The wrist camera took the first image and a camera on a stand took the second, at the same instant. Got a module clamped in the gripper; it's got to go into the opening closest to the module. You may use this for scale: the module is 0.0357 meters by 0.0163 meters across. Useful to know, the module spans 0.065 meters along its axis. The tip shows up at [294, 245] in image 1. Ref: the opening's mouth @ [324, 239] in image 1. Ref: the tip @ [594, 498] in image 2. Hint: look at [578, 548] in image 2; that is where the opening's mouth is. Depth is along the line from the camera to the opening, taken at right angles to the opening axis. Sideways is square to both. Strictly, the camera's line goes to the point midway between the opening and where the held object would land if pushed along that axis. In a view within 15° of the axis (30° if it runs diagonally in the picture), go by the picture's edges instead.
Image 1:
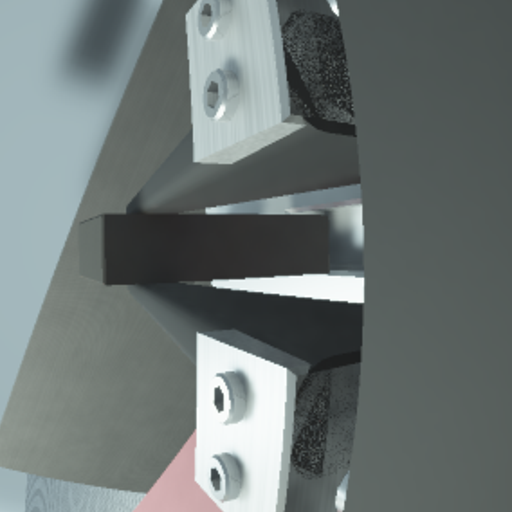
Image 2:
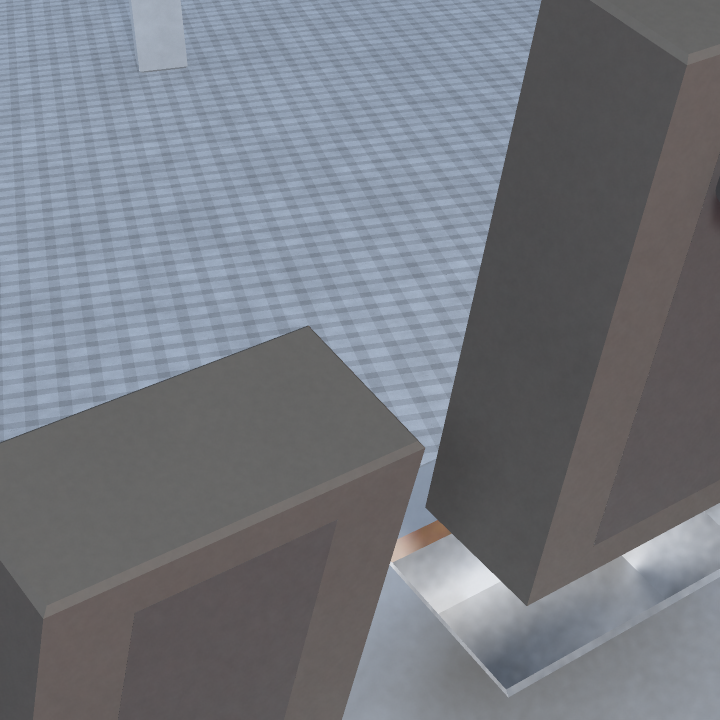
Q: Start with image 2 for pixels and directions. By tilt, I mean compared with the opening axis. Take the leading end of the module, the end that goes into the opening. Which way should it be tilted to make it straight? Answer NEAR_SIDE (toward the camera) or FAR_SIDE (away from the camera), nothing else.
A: FAR_SIDE

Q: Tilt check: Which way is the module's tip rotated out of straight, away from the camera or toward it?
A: The tip is rotated 2° toward the camera.

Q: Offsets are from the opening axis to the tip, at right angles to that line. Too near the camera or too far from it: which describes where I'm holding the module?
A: Too near the camera.

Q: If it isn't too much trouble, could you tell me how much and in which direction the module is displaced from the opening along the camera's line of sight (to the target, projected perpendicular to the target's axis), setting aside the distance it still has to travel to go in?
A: 2 mm toward the camera

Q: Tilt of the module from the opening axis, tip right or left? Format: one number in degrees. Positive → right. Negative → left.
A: 4

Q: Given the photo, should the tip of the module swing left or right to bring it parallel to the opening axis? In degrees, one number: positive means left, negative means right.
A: 4

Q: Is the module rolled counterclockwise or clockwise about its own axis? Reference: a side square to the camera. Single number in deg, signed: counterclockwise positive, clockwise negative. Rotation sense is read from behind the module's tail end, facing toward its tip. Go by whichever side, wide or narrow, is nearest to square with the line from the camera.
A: -34

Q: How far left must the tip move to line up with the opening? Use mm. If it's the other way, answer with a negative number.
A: -1
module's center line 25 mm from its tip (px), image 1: [224, 246]
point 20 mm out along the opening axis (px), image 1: [273, 245]
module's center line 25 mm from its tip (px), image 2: [649, 322]
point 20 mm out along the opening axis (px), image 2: [628, 428]
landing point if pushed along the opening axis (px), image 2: [568, 560]
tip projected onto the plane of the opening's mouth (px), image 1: [319, 242]

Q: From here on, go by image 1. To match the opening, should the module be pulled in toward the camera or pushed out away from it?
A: Pulled in

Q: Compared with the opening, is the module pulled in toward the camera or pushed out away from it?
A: Pushed out

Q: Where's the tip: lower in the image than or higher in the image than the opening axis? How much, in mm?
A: 1 mm lower
